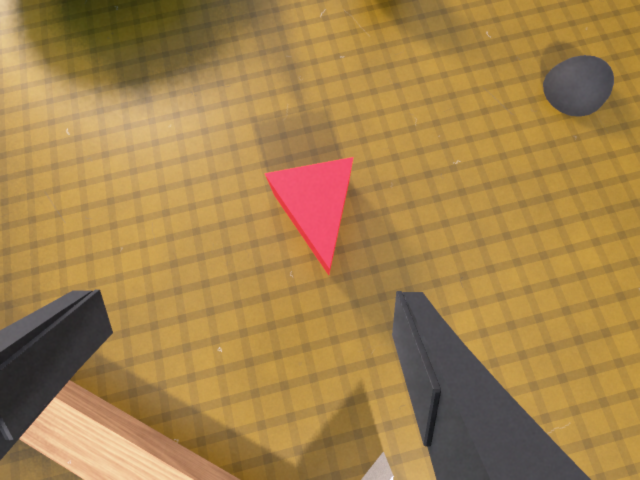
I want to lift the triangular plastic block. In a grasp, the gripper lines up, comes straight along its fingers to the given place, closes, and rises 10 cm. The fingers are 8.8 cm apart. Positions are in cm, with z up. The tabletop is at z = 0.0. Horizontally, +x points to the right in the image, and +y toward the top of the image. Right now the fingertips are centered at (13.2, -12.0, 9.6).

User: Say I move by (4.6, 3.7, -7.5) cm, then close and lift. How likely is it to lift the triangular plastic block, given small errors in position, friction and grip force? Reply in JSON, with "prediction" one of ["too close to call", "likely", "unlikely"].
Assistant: {"prediction": "likely"}

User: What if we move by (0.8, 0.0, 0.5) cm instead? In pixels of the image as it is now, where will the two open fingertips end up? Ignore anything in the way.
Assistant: (122, 311) and (424, 313)

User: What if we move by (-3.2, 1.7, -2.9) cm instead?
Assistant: (84, 268) and (298, 269)

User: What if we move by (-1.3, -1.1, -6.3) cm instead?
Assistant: (163, 334) and (342, 335)

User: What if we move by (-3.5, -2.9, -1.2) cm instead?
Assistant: (12, 402) and (281, 406)
